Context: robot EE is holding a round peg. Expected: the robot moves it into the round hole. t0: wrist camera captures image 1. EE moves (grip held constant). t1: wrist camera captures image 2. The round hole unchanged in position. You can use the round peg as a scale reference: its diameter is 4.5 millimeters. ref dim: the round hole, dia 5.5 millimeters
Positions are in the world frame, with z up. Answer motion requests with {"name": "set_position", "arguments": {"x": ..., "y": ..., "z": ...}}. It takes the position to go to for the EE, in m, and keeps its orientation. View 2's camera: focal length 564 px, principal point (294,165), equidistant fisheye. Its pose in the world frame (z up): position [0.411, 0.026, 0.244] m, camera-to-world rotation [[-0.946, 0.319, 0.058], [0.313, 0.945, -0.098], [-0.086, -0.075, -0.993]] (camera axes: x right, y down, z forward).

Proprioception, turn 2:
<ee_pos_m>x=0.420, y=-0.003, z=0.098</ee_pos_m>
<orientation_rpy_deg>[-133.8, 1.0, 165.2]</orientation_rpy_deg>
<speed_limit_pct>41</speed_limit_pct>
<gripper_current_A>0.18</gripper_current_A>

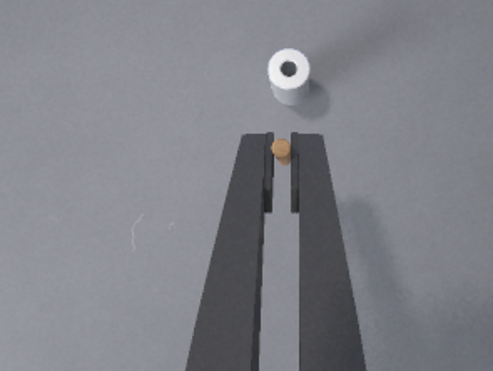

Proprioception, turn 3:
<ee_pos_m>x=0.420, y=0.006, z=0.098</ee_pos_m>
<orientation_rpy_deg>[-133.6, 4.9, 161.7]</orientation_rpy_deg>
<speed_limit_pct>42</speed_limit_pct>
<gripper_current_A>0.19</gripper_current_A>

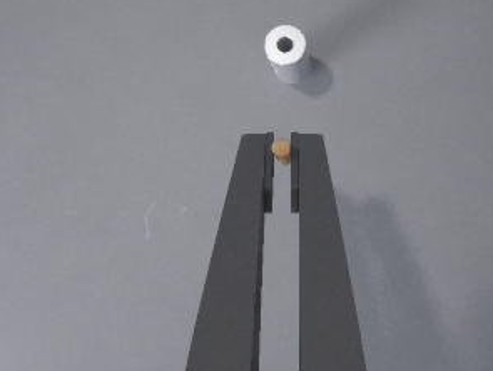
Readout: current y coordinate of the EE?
0.006 m

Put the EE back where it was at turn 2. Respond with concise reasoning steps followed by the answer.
Now at x=0.420, y=0.006, z=0.098
Move by x=0.000, y=-0.009, z=0.000
x: 0.420 + 0.000 = 0.420
y: 0.006 - 0.009 = -0.003
z: 0.098 + 0.000 = 0.098
=> {"name": "set_position", "arguments": {"x": 0.420, "y": -0.003, "z": 0.098}}
